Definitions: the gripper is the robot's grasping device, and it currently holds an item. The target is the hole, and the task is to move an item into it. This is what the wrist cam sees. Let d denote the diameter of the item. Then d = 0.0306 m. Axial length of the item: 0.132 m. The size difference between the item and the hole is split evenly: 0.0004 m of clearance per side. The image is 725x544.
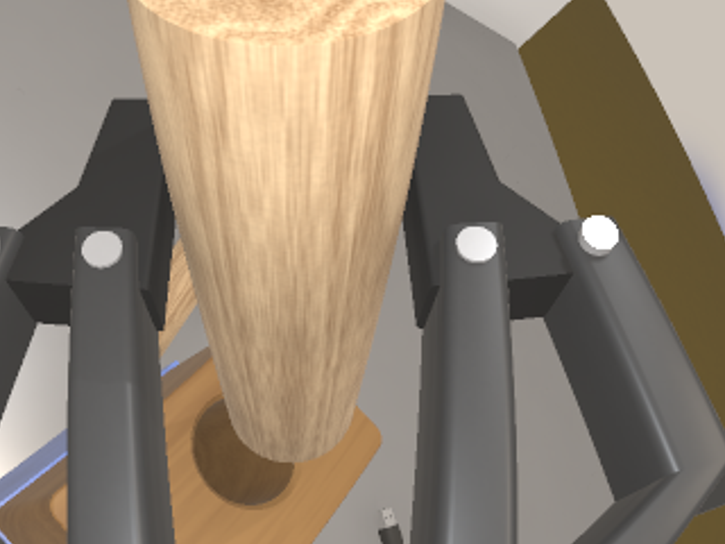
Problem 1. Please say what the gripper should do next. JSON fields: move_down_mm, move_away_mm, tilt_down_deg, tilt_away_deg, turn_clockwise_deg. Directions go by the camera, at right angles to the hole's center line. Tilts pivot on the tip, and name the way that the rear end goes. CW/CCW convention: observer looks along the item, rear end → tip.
{"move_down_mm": 6.8, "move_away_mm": -2.1, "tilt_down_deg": 15, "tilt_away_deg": 31, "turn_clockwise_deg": 0}
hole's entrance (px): [249, 449]
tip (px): [291, 404]
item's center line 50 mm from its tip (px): [290, 323]
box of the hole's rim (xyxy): [196, 395, 298, 504]
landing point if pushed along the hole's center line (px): [245, 424]
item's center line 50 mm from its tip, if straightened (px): [434, 335]
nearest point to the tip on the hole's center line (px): [296, 431]
